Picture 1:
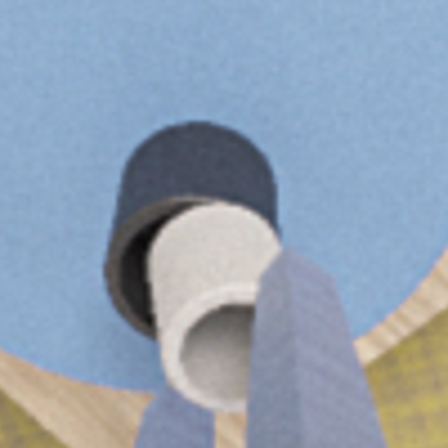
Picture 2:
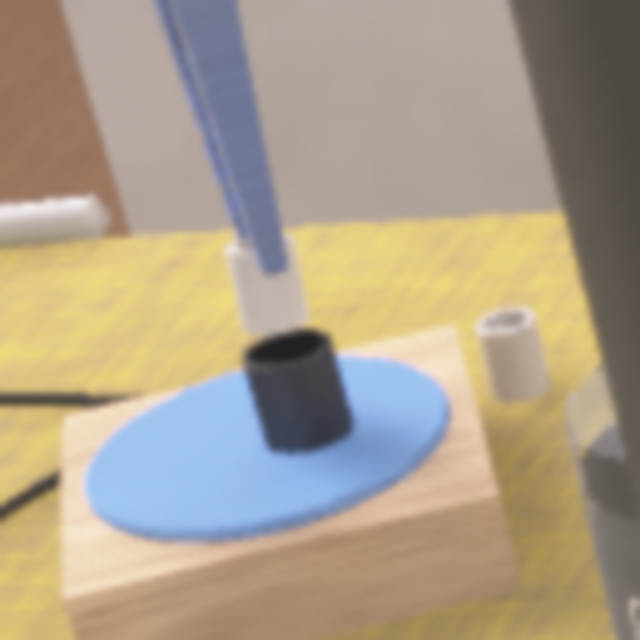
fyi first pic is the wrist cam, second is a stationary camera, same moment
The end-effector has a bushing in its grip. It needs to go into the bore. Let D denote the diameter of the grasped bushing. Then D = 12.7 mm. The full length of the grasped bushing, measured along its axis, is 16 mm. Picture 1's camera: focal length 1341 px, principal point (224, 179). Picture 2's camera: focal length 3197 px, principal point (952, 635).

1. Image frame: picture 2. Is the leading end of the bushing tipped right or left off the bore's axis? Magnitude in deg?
Left, 4 deg
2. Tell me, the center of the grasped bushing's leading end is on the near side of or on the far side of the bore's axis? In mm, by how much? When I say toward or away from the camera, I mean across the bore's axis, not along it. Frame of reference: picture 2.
Far side, 4.1 mm
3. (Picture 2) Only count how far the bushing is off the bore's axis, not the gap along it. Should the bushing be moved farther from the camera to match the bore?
No
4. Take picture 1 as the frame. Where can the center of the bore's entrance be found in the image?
(191, 276)
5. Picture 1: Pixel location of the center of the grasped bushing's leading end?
(215, 264)
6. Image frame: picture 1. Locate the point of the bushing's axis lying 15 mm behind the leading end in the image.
(235, 345)
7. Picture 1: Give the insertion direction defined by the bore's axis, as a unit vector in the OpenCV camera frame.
[0.02, -0.44, 0.90]
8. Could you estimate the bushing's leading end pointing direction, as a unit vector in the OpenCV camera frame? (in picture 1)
[-0.12, -0.41, 0.91]
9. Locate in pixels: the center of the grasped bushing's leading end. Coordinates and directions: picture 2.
(276, 324)
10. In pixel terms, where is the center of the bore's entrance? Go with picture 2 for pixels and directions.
(286, 347)
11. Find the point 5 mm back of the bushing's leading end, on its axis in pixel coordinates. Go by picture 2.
(270, 299)
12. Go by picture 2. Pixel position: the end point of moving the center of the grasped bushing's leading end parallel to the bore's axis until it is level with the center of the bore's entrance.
(280, 340)
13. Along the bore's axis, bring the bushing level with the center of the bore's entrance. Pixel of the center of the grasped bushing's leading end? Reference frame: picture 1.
(216, 247)
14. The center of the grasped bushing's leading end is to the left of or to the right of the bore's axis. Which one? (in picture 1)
Right
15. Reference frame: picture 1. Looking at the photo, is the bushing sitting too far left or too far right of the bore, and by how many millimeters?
Too far right, 2.3 mm
